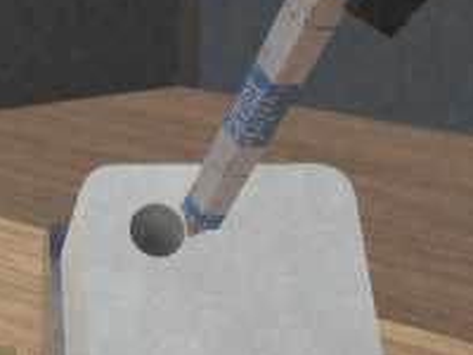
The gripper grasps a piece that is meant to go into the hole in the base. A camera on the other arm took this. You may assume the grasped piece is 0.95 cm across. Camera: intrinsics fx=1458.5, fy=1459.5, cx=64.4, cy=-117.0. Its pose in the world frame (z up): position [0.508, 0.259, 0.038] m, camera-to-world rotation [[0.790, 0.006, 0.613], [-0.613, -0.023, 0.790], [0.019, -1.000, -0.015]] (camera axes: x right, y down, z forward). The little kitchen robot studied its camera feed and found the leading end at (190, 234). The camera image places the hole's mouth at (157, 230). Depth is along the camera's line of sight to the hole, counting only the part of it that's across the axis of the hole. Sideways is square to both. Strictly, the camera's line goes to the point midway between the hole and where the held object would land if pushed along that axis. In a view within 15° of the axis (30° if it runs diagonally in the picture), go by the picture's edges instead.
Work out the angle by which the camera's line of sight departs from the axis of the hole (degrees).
23

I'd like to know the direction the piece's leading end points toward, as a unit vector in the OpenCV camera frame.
[-0.12, 0.56, 0.82]

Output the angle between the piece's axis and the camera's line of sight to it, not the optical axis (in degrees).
24

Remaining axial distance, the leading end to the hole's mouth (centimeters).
0.80 cm

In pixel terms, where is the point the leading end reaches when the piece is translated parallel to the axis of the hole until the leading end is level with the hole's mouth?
(183, 248)

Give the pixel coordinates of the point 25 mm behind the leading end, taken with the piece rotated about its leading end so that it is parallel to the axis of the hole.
(214, 186)

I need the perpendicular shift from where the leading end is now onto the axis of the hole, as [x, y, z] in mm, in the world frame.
[-3.2, 4.6, 3.3]

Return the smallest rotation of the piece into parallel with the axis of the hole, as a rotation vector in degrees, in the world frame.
[0, 0, -1]
